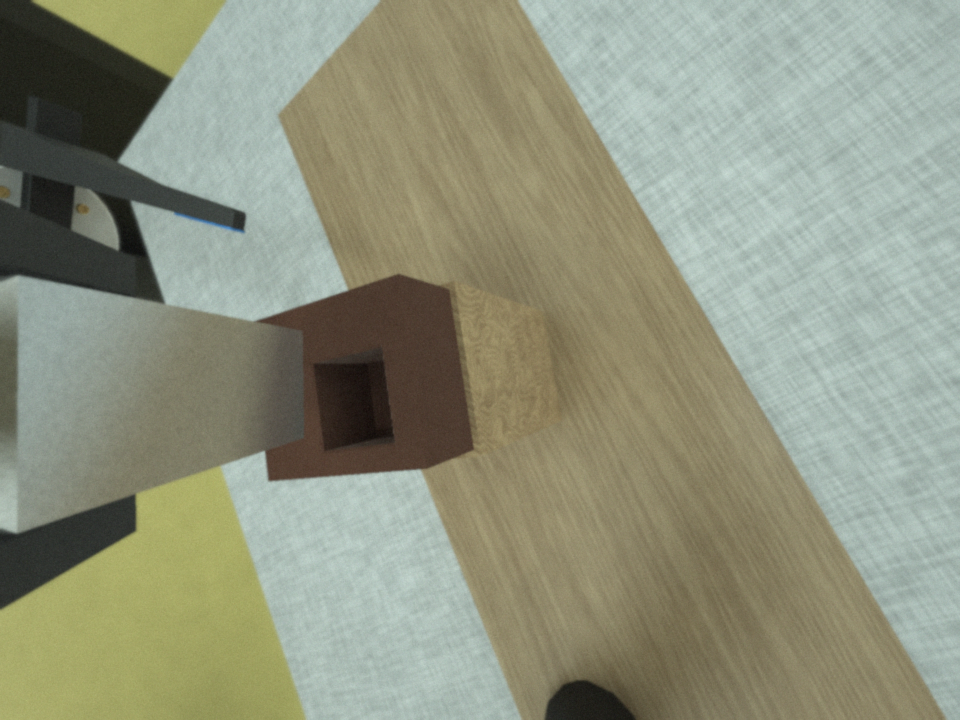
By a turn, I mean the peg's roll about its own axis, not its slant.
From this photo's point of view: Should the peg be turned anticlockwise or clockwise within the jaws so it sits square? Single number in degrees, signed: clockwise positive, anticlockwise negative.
0
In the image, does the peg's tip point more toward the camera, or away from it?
away
